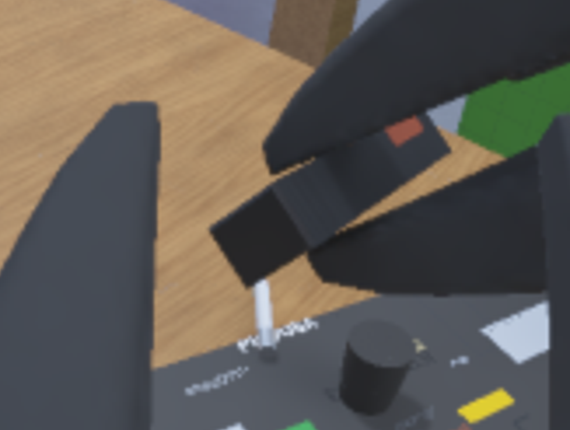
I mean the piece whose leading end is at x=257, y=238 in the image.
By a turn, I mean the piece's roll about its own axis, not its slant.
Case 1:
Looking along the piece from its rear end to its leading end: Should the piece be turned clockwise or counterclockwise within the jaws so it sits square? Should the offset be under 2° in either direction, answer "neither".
counterclockwise
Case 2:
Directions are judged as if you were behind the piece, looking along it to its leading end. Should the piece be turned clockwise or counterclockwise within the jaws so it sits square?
counterclockwise
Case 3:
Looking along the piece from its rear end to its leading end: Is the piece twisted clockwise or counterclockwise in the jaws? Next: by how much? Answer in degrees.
12° clockwise
